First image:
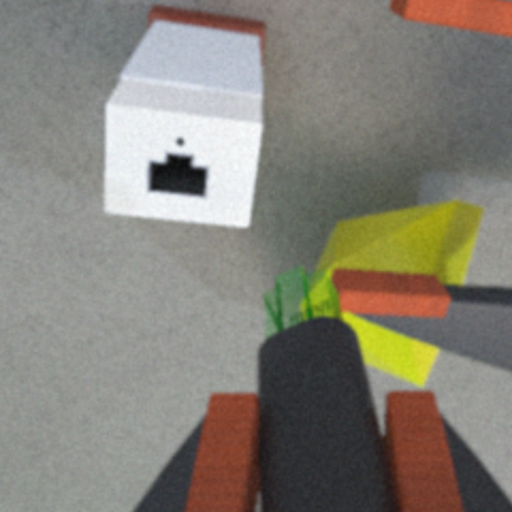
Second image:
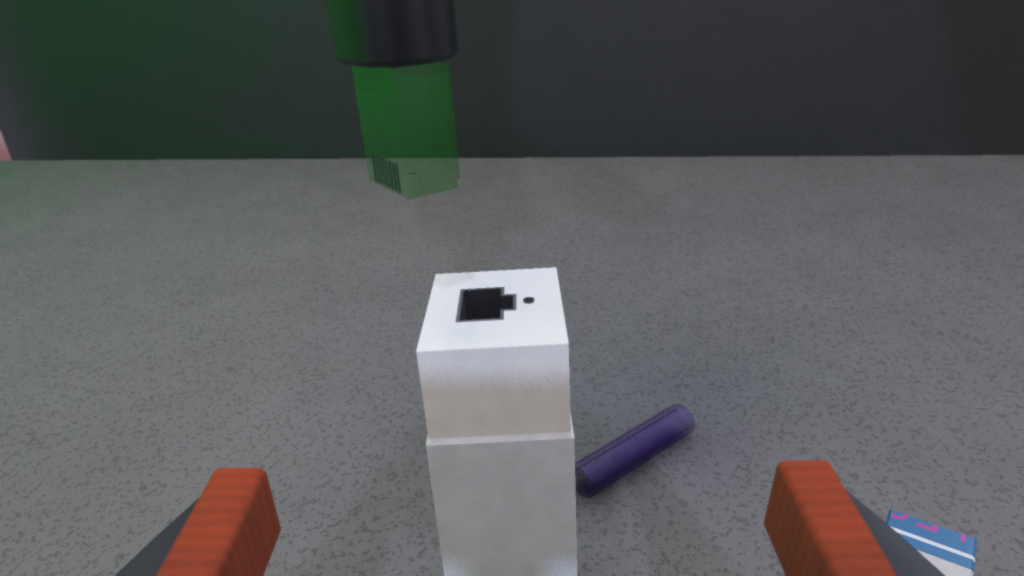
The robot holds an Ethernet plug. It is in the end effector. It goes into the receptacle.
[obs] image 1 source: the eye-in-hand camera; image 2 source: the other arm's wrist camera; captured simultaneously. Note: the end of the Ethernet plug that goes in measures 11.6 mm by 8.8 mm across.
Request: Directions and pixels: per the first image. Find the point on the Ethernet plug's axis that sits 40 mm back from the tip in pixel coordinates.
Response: (325, 488)
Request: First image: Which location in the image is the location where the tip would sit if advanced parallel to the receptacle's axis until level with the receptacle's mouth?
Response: (291, 214)
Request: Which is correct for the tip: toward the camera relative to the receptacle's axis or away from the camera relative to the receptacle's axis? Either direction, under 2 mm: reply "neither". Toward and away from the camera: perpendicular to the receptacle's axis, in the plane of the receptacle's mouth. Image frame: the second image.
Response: Toward
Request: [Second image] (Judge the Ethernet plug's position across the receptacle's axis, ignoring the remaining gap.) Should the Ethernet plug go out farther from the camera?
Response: Yes
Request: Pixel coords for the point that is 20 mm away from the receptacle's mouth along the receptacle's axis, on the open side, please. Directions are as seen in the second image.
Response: (471, 195)
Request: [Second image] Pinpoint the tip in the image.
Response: (412, 185)
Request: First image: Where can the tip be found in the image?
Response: (301, 293)
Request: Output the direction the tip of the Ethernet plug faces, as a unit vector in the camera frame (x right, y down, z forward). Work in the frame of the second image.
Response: [0.06, 0.90, 0.42]
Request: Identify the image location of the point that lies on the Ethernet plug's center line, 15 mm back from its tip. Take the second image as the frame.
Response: (396, 59)
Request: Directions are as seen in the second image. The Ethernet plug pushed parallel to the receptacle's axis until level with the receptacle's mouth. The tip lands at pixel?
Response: (437, 381)
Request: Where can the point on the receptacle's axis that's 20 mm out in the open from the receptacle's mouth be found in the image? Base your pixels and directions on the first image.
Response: (166, 227)
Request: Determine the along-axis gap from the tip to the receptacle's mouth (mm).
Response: 29.2 mm
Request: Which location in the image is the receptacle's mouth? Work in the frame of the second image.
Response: (481, 303)
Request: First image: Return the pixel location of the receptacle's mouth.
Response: (177, 179)
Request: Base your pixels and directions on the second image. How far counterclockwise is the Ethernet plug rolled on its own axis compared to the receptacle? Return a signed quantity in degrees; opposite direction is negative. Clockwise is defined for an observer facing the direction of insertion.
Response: 34
